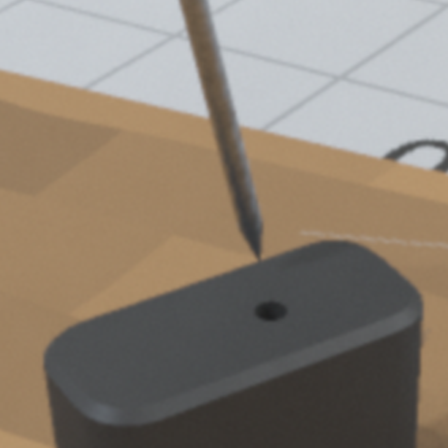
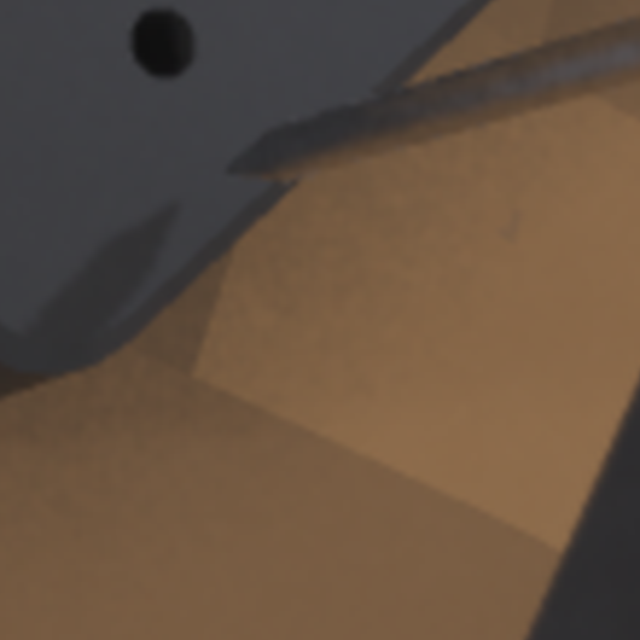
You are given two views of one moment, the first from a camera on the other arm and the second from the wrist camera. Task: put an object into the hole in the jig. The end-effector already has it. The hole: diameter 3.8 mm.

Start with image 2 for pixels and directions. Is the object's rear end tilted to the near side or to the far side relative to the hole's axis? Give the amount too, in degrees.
Far side, 10.0°
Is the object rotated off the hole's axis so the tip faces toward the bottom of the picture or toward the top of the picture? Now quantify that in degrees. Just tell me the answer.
Up, 4.4°
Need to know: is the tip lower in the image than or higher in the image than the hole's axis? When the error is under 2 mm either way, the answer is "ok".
Lower
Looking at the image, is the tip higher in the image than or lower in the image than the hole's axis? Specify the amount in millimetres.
Lower, 7.5 mm
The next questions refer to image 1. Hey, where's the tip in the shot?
[259, 259]
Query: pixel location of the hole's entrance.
[270, 311]
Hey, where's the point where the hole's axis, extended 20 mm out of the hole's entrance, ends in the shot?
[266, 155]
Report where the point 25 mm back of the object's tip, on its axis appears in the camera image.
[208, 60]
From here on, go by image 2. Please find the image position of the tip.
[228, 169]
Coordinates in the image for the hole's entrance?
[163, 43]
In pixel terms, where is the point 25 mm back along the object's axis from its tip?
[560, 71]
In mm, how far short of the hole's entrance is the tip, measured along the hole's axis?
2.1 mm
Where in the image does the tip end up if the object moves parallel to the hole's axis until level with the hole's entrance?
[208, 177]
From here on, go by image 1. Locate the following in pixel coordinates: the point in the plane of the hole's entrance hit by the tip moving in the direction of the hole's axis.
[259, 274]
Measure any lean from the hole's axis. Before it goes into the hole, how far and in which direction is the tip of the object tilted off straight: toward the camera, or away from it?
2.0° toward the camera
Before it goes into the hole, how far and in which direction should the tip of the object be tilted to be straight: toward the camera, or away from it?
2.0° away from the camera
